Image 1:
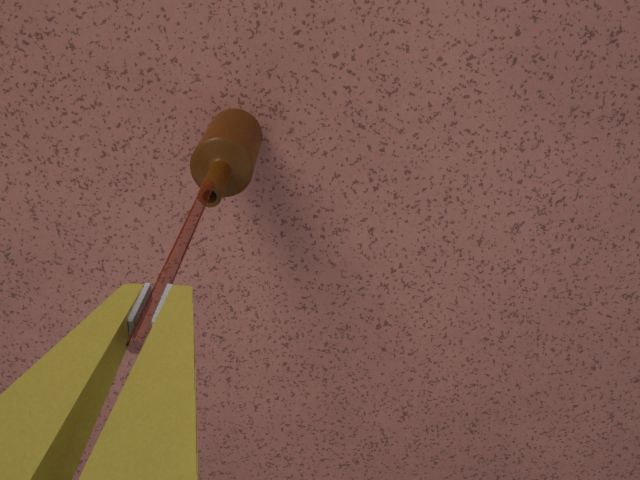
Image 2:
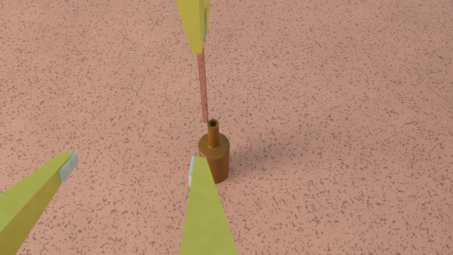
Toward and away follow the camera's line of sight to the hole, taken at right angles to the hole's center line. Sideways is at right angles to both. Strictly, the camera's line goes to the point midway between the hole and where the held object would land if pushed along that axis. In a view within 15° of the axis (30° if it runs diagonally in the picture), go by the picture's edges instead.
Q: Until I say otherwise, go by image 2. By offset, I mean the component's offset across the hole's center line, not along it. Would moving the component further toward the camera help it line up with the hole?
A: Yes
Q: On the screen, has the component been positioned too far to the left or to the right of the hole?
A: It has been positioned too far to the left.
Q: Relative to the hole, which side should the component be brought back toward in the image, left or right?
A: Right
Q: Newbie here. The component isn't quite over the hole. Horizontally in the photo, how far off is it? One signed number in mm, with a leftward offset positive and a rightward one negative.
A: +5.9 mm
